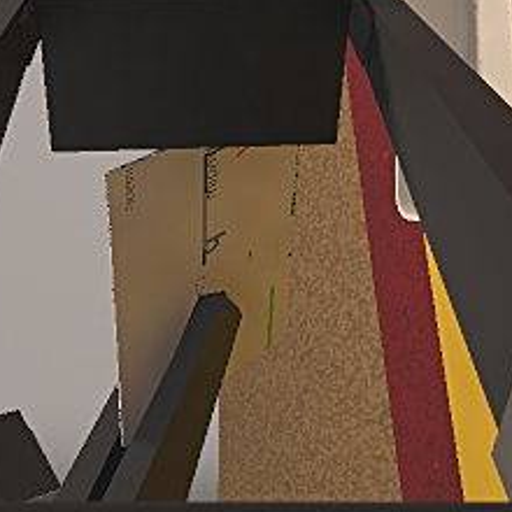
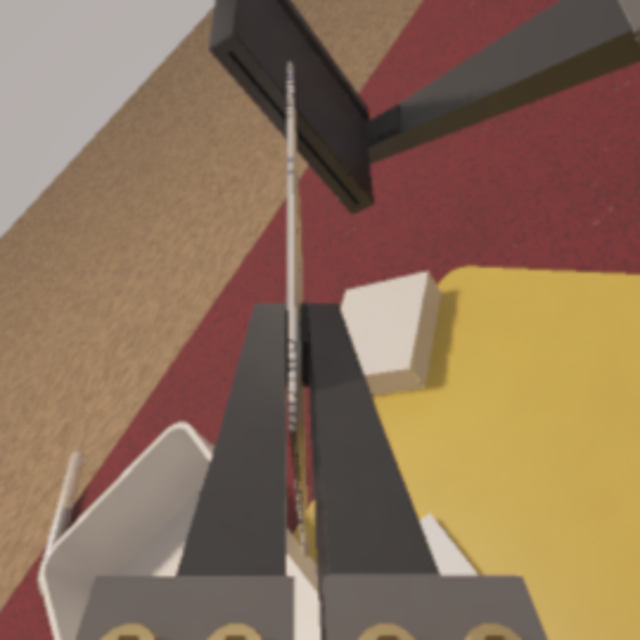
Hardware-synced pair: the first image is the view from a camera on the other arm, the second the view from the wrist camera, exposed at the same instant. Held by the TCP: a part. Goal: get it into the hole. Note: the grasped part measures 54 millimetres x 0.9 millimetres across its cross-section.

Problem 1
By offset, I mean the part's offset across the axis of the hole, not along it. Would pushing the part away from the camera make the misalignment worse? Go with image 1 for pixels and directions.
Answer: Yes
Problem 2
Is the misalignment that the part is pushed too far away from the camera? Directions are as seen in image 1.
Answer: Yes
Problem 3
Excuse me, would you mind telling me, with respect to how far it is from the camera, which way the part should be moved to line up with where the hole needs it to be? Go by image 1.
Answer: Nearer the camera
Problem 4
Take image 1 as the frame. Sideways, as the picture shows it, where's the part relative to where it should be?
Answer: Too far right
